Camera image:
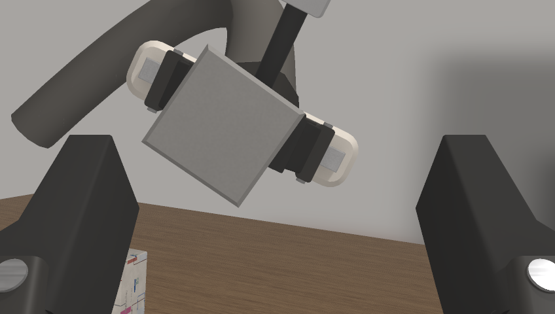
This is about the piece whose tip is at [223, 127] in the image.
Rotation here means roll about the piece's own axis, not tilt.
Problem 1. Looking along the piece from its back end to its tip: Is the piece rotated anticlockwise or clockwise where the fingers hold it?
anticlockwise
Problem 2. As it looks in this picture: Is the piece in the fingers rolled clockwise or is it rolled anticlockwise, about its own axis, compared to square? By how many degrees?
clockwise, 9 deg
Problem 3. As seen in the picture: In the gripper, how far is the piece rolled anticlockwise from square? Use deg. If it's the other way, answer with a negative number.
-9
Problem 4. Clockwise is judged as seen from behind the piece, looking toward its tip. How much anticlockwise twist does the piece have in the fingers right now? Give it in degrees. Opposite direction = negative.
9
